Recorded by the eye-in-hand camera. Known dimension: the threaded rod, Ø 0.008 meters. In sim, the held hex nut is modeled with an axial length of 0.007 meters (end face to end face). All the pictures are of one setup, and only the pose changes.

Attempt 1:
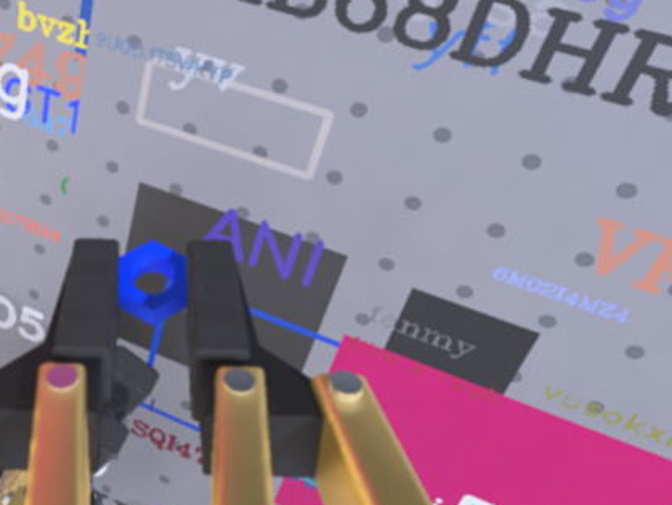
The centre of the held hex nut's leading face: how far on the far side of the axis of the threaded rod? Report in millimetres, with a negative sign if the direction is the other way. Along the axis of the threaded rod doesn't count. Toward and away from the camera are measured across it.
-2.4

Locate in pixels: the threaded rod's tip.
(115, 395)

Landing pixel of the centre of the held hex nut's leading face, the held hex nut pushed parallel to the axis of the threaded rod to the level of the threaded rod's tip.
(114, 404)

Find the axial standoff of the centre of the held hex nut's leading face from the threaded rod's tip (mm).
69.4 mm

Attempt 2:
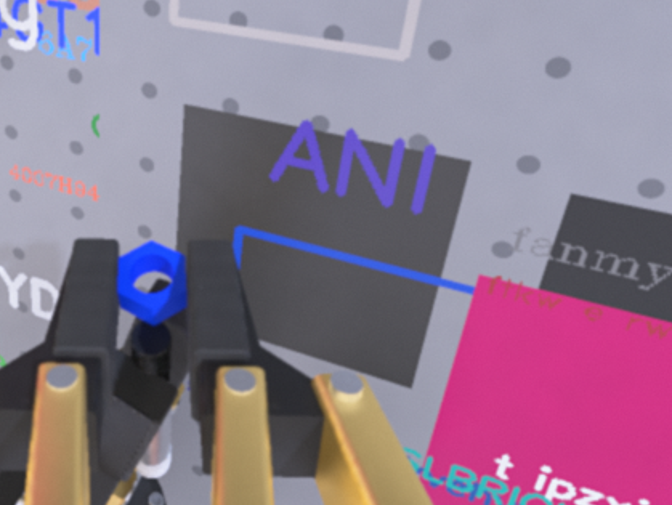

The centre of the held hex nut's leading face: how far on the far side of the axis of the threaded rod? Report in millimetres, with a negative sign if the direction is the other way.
9.4

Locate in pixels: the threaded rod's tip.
(151, 337)

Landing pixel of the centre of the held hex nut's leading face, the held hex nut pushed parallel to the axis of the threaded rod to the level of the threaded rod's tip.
(153, 292)

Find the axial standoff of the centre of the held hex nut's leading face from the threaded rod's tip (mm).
0.6 mm

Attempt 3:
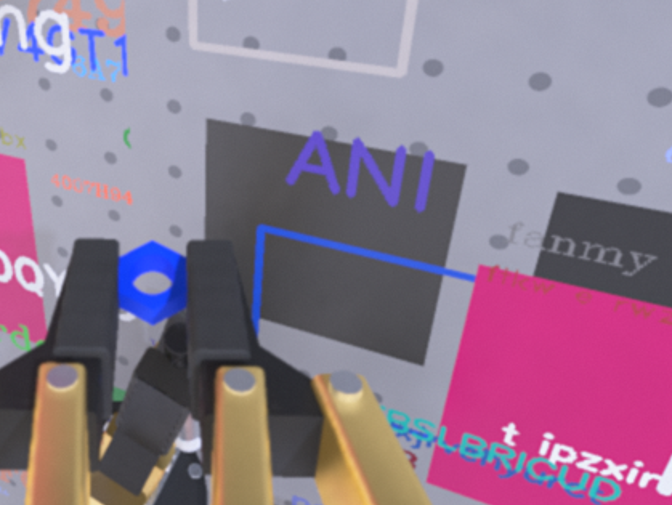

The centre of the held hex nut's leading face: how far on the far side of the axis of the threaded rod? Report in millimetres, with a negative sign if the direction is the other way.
-1.3

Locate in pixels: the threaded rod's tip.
(180, 338)

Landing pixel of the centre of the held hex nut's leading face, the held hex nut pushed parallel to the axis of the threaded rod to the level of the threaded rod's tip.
(160, 345)

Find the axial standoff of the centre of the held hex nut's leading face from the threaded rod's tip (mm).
26.2 mm

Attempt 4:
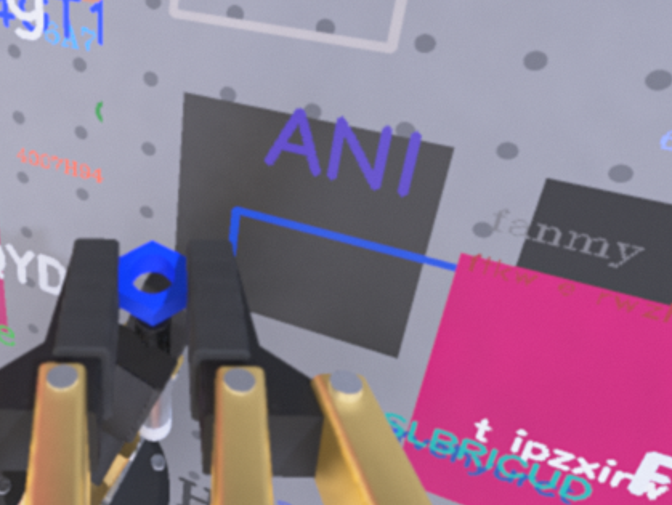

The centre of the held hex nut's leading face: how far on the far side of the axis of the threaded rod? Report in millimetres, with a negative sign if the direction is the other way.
0.1

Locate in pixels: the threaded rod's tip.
(152, 313)

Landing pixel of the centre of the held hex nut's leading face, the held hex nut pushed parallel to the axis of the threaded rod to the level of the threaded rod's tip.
(152, 313)

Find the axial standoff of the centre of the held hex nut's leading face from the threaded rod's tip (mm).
9.9 mm
